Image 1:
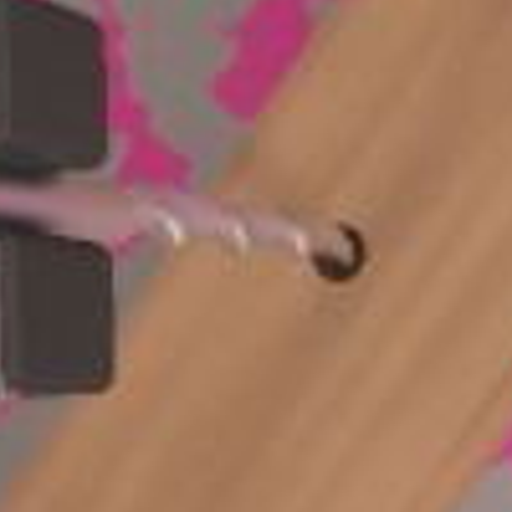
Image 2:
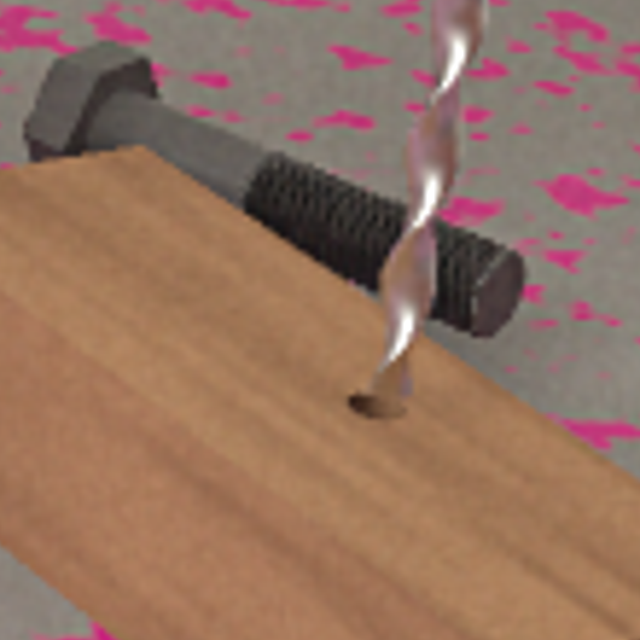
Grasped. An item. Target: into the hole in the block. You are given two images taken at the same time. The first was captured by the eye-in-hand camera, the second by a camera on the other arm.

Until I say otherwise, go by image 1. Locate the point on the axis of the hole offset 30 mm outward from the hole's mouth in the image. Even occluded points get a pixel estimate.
[206, 224]
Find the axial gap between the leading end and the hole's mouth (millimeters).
1.3 mm
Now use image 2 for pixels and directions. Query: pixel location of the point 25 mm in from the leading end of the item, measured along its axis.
[450, 57]
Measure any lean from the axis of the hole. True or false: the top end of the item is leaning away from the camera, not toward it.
True
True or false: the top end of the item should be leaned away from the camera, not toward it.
False
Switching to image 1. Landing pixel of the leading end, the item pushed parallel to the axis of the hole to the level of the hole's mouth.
[341, 244]
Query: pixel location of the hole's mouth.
[338, 253]
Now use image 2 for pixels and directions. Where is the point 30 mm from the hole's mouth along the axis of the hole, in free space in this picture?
[447, 17]
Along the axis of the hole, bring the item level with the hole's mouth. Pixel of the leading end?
[384, 410]
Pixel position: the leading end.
[387, 393]
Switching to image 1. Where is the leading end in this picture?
[336, 243]
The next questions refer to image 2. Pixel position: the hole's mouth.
[377, 406]
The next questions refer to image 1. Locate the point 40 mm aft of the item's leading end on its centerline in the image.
[78, 211]
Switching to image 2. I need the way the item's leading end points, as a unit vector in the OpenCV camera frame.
[-0.15, 0.94, 0.29]
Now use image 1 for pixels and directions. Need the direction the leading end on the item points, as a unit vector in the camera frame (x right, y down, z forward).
[0.36, -0.11, 0.93]
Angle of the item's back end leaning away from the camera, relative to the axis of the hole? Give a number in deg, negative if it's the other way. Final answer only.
6.1
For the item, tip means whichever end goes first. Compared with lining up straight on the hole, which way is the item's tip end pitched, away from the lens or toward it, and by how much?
Toward the lens, 6.1°
